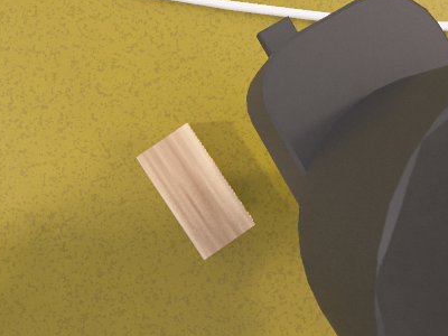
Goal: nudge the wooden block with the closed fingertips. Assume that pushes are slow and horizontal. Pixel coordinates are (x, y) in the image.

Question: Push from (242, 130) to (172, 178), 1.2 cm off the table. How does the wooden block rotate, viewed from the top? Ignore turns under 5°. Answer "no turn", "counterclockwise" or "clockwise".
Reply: counterclockwise
